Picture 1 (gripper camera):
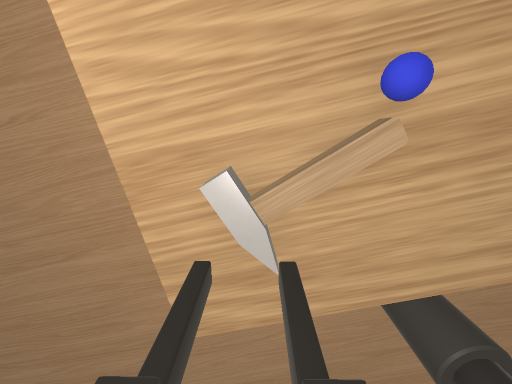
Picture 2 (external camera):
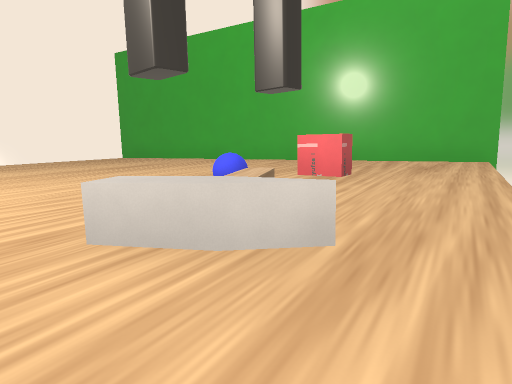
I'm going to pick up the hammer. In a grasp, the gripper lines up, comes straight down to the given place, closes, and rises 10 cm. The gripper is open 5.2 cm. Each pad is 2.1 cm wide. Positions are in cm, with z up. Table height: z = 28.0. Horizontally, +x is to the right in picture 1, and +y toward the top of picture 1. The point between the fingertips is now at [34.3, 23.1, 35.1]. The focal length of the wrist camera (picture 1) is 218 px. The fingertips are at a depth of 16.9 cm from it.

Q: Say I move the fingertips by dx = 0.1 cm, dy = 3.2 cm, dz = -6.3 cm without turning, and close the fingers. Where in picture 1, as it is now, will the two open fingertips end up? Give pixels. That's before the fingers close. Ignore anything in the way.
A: [224, 206] and [275, 206]

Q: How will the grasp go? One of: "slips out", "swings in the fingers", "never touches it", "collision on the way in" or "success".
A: collision on the way in

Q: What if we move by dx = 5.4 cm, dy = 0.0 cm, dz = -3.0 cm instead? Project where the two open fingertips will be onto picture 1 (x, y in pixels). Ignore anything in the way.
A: [277, 252] and [335, 253]

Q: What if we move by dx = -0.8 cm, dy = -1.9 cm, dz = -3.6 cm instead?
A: [211, 266] and [266, 266]
